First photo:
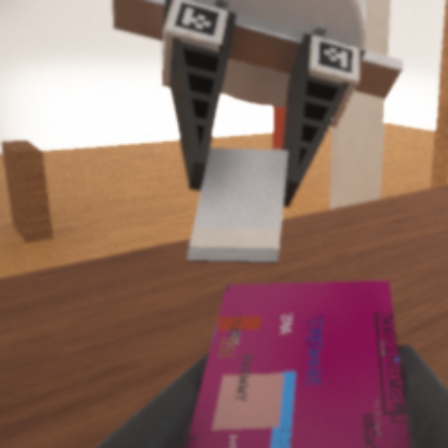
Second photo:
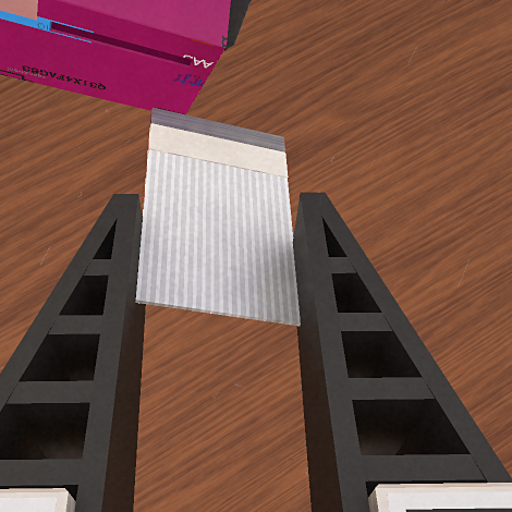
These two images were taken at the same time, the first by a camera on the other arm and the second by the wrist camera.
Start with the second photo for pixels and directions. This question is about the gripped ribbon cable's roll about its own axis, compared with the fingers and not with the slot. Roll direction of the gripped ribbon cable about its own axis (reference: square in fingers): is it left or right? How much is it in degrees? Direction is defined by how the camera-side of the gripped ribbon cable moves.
Right, 16 degrees
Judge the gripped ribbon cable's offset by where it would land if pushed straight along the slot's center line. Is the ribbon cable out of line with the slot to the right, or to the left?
right
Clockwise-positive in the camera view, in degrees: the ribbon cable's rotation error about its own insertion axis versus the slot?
-3°
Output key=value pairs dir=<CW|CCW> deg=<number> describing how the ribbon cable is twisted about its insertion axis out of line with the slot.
dir=CCW deg=3
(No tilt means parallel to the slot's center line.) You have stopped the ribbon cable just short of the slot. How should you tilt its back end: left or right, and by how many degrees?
Left, 2°
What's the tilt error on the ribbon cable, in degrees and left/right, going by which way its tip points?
2° left
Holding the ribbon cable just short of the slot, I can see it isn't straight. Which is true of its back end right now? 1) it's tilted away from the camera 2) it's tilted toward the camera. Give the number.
2
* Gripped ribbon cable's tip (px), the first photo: (232, 261)
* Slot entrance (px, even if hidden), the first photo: (297, 304)
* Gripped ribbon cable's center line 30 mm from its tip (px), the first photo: (245, 172)
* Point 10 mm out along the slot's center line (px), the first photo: (300, 277)
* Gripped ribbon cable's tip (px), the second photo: (219, 125)
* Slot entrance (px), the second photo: (123, 45)
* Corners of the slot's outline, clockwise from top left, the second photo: (51, 22), (192, 60), (189, 67), (50, 30)
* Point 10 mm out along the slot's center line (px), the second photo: (116, 96)
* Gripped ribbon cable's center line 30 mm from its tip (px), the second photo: (220, 262)
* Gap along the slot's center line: 12.8 mm
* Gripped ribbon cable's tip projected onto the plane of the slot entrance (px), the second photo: (225, 61)
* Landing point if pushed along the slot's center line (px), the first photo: (224, 296)
